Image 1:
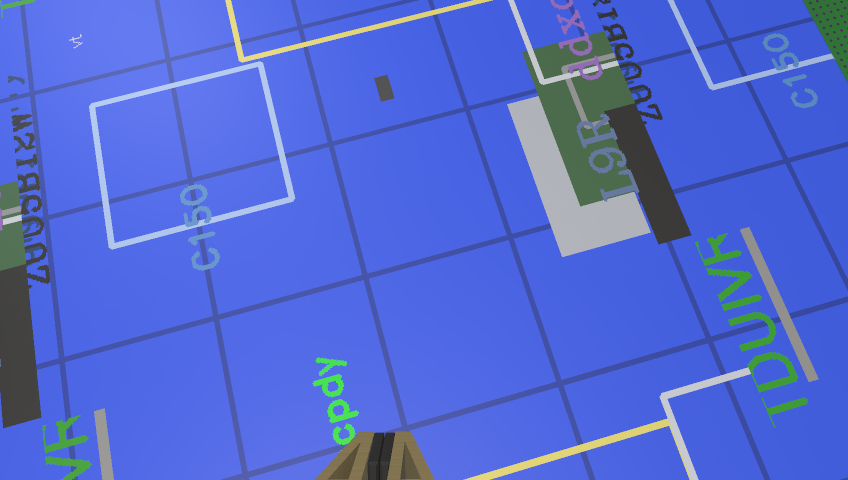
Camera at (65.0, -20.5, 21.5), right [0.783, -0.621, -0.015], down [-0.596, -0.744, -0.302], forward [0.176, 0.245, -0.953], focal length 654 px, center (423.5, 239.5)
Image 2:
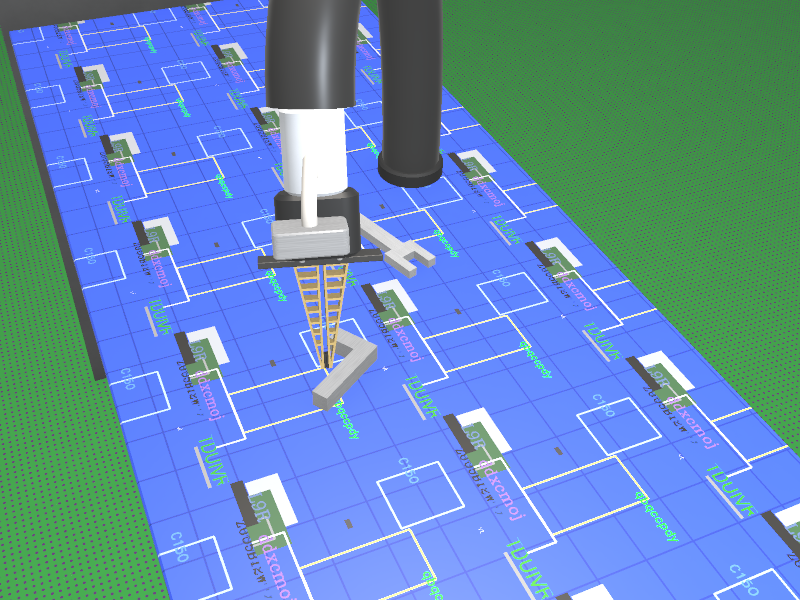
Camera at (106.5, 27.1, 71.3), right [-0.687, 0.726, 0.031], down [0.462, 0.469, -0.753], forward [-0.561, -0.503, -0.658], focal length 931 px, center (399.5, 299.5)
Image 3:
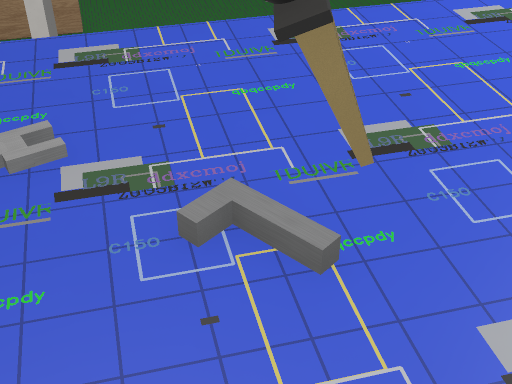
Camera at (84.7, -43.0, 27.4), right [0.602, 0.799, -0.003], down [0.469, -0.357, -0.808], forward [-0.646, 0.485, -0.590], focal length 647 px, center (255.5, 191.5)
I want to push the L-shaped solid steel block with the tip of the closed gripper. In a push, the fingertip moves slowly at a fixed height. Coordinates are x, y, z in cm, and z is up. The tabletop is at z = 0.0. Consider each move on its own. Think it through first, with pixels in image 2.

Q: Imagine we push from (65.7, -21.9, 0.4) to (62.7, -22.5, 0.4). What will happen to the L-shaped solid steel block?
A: Center of mass: (346, 366)
Path: (303, 414) to (321, 395)
The line of the push goes through the center of mass.
That leaves almost no lever to turn it.
Answer: It slides along with almost no turn.

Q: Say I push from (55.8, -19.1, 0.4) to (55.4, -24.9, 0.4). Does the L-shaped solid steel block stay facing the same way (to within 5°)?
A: Center of mass: (346, 366)
Path: (392, 378) to (355, 349)
Looking along the push, its line passes 2.9 cm right of the center of mass.
Pushing on the right turns it counterclockwise.
Answer: No

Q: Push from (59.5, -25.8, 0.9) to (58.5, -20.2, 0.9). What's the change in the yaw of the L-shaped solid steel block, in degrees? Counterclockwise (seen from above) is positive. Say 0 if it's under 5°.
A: Center of mass: (346, 366)
Path: (322, 360) to (366, 382)
Looking along the push, its line passes 0.6 cm right of the center of mass.
Pushing on the right turns it counterclockwise.
Answer: 23

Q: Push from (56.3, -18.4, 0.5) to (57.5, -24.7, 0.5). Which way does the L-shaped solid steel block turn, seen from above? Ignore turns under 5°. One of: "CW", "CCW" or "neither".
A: Center of mass: (346, 366)
Path: (393, 383) to (343, 359)
Looking along the push, its line passes 1.2 cm right of the center of mass.
Pushing on the right turns it counterclockwise.
Answer: CCW

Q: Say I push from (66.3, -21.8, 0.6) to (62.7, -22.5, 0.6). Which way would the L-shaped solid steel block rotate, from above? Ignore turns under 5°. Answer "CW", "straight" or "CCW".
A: Center of mass: (346, 366)
Path: (299, 416) to (321, 394)
Looking along the push, its line passes 0.1 cm left of the center of mass.
That leaves almost no lever to turn it.
Answer: straight
